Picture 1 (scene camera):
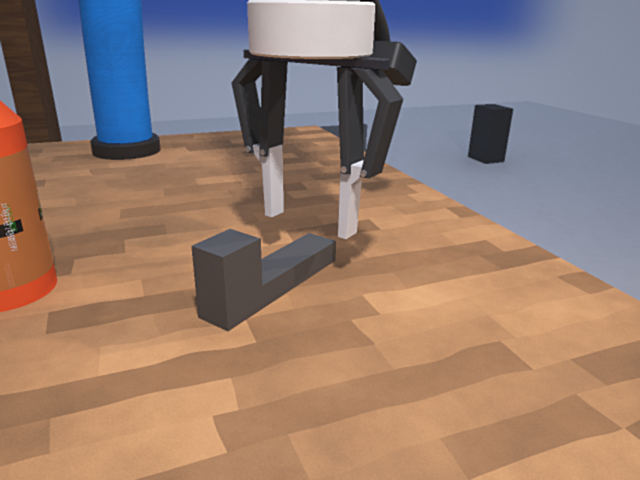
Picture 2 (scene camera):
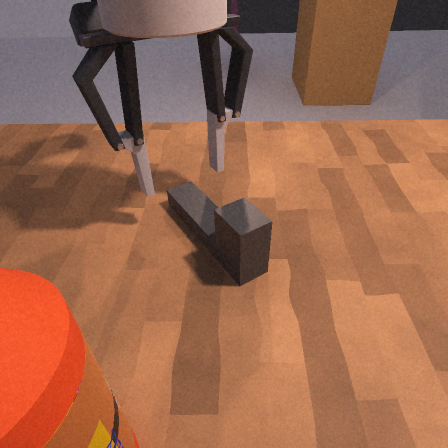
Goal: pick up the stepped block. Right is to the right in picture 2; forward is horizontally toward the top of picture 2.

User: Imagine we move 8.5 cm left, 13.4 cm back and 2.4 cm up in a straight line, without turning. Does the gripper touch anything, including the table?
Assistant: No
